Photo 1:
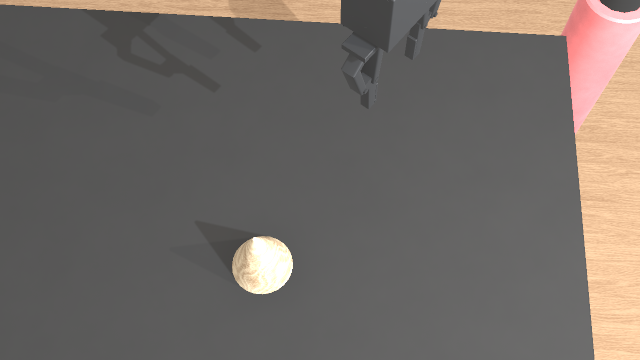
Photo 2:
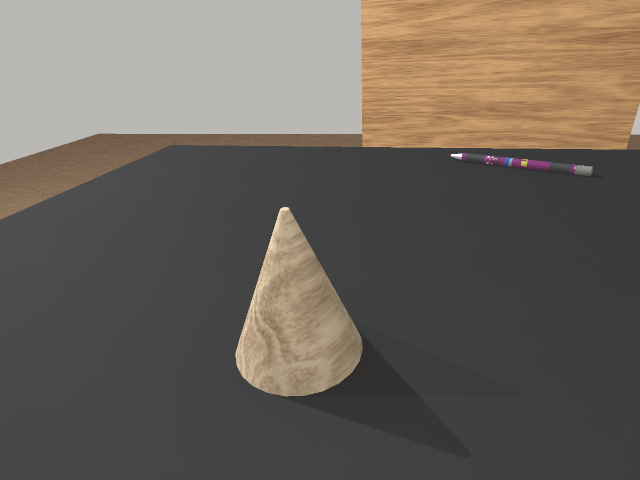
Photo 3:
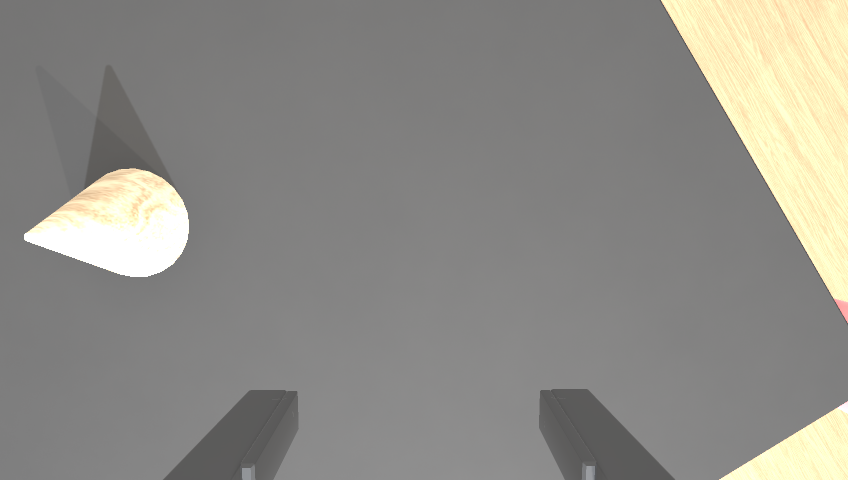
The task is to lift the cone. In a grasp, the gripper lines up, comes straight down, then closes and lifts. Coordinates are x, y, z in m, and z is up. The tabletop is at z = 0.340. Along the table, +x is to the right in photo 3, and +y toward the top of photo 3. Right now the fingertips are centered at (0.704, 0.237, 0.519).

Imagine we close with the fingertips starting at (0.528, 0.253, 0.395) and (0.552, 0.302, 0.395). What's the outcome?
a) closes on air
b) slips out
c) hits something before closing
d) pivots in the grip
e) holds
e
